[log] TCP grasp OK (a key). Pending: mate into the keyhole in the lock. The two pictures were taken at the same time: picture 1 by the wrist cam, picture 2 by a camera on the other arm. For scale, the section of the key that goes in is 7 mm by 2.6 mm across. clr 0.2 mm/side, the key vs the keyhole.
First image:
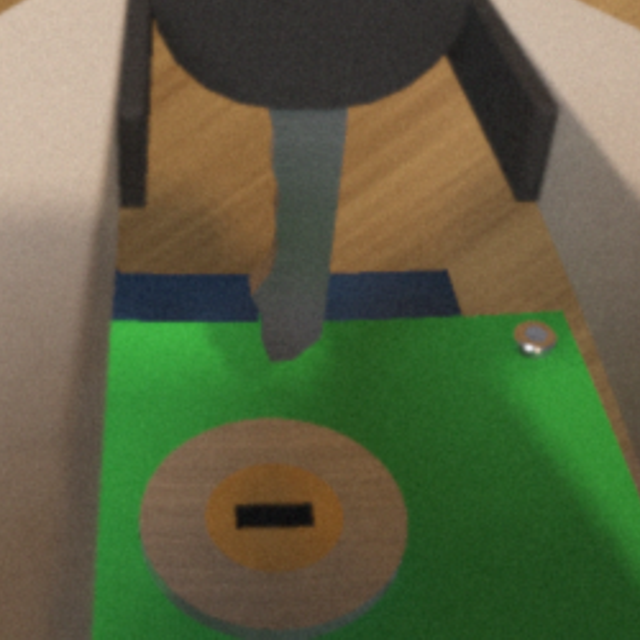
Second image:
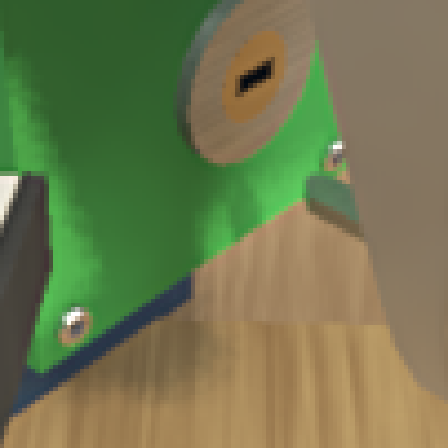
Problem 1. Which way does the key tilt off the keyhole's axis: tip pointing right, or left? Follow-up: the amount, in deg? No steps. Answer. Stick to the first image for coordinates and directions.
0.0 deg
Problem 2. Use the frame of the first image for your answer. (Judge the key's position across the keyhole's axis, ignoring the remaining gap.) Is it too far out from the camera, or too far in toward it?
Too far out from the camera, 12 mm.
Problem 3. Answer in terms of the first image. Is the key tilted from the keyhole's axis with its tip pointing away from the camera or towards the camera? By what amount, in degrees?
towards, 0.1 deg
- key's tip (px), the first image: (280, 352)
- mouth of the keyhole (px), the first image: (274, 516)
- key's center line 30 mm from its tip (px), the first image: (304, 77)
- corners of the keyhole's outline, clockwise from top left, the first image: (234, 504), (312, 502), (315, 527), (235, 529)
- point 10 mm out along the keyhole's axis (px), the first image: (283, 451)
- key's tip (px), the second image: (308, 183)
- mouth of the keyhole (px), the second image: (254, 77)
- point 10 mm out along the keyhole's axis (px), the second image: (313, 105)
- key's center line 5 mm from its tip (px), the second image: (337, 199)
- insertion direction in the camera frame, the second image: [-0.73, -0.44, 0.53]
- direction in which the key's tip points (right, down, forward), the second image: [-0.73, -0.44, 0.53]
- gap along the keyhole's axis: 11 mm
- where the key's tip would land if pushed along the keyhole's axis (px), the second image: (249, 152)
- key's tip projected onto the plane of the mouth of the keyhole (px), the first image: (272, 423)
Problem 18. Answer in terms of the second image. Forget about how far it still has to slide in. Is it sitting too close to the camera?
No
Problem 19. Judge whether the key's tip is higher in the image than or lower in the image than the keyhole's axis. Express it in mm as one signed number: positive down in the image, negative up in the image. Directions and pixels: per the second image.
9
